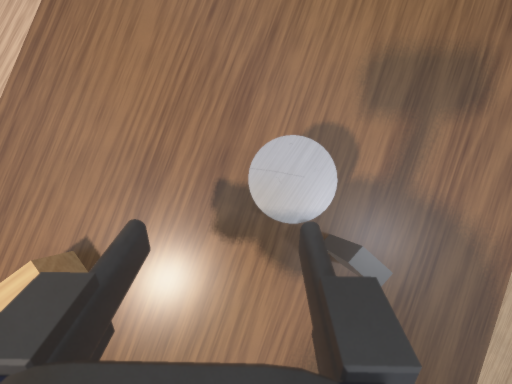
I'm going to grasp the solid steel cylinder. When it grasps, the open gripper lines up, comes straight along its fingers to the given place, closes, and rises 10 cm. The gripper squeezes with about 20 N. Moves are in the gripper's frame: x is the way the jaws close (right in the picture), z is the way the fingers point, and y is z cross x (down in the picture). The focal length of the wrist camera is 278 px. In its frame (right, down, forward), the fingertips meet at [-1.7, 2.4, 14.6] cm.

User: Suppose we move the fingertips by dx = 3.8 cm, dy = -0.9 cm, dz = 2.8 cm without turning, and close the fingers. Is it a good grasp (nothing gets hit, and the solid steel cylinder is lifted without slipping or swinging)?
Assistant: Yes.

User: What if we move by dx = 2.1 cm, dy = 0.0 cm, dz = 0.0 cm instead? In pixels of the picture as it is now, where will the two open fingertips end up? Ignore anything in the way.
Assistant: [189, 238] and [340, 240]

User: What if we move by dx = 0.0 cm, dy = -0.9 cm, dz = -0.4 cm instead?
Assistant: [142, 227] and [301, 229]

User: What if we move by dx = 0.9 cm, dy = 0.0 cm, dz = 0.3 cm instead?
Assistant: [166, 234] and [314, 236]

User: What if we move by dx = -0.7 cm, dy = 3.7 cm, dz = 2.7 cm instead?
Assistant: [162, 258] and [280, 260]
